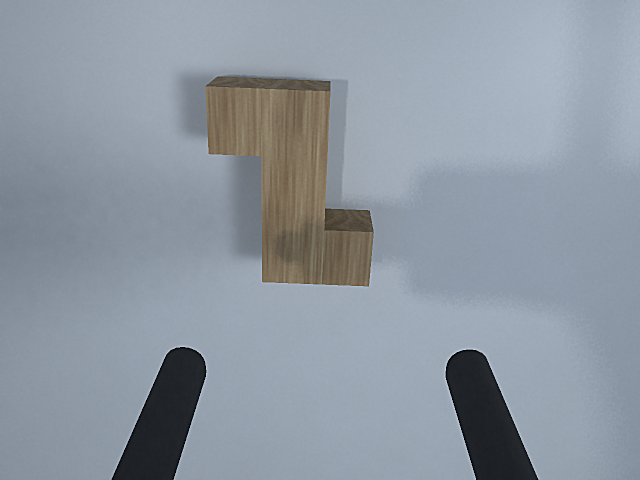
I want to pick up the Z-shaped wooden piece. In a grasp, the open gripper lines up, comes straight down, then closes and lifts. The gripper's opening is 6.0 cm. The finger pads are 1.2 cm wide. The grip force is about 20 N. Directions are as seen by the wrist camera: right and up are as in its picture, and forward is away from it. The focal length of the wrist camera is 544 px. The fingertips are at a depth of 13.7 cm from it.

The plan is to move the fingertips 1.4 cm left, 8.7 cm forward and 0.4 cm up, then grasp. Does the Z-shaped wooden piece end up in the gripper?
No.

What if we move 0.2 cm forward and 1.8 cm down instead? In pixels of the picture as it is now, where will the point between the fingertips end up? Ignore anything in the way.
[325, 435]

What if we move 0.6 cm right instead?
[348, 365]
